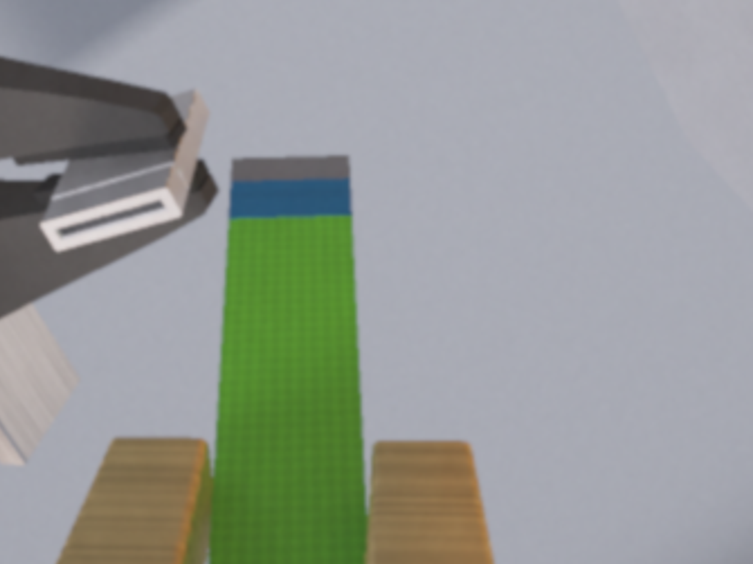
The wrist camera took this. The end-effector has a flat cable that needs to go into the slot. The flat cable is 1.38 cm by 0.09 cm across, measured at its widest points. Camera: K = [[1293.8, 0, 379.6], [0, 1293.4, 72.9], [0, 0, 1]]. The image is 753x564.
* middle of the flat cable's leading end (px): x=290, y=159
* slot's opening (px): x=110, y=219
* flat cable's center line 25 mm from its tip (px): x=290, y=320
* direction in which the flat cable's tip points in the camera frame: [-0.05, -0.61, 0.79]
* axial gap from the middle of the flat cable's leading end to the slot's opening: 2.0 mm
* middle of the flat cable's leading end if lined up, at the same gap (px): x=107, y=229
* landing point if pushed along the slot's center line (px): x=292, y=149
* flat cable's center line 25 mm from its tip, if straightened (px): x=266, y=299
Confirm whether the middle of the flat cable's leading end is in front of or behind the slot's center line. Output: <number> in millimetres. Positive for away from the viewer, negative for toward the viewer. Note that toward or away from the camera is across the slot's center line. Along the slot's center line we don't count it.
-17.0
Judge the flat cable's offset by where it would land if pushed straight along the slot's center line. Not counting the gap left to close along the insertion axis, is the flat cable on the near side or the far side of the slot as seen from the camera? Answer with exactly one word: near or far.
near
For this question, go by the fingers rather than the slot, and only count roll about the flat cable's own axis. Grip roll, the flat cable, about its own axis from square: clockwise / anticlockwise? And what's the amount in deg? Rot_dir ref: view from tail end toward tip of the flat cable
2 deg clockwise
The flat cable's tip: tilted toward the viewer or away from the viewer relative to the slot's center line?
toward
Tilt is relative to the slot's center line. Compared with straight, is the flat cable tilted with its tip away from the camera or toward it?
It's tilted with its tip toward the camera.
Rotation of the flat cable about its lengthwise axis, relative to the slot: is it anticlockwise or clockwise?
clockwise
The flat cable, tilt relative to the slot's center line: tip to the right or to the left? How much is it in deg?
7 deg left
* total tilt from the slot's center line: 9 deg
